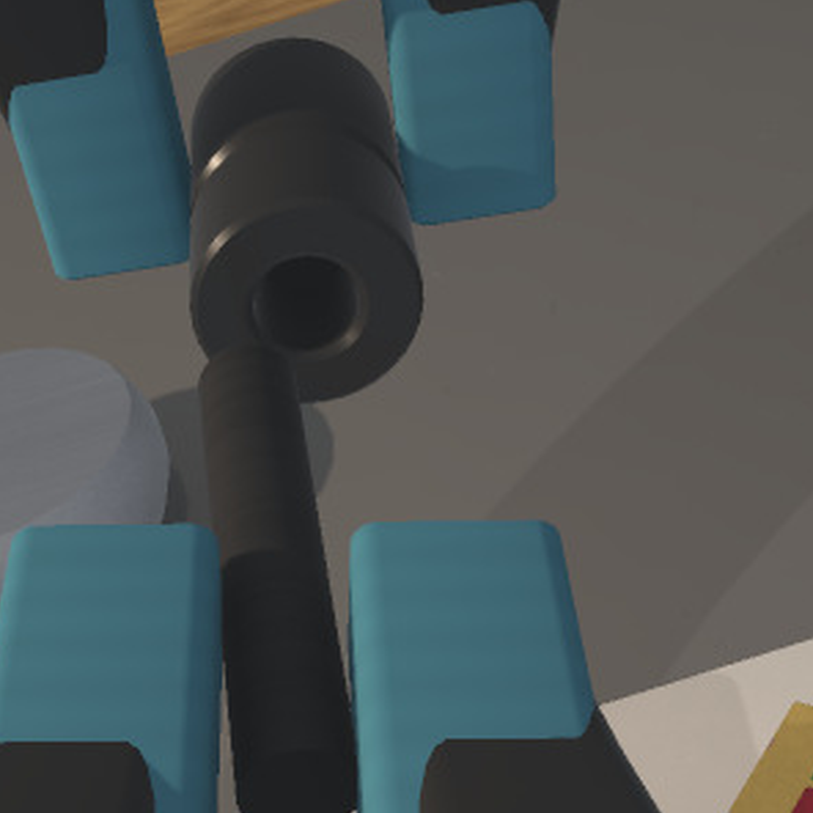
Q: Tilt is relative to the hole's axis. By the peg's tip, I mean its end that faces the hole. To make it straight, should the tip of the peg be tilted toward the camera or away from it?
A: The tip should be tilted 2° away from the camera.

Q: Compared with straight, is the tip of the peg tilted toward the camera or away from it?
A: The tip is tilted 2° toward the camera.

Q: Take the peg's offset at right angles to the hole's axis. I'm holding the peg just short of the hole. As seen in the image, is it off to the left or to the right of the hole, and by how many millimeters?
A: To the left, 3.6 mm

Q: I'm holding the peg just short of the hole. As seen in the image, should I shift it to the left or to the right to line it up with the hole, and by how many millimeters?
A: To the right, 3.6 mm

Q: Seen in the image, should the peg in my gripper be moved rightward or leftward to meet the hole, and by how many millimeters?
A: Rightward, 3.6 mm

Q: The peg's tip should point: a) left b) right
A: b
